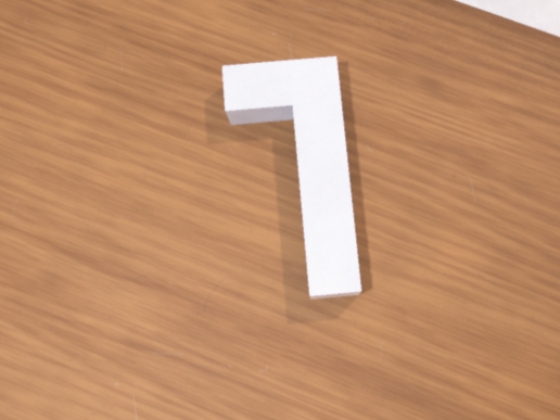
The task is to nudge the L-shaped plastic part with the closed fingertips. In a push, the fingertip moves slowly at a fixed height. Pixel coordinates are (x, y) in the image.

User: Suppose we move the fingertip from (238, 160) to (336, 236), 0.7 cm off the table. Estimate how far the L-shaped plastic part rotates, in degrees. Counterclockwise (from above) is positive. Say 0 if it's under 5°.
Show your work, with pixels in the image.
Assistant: In the image, it goes mostly right.
The center of mass is at (309, 158).
The push's line passes below the center of mass.
Pushing right, below the center of mass, turns it counterclockwise.
Answer: 17
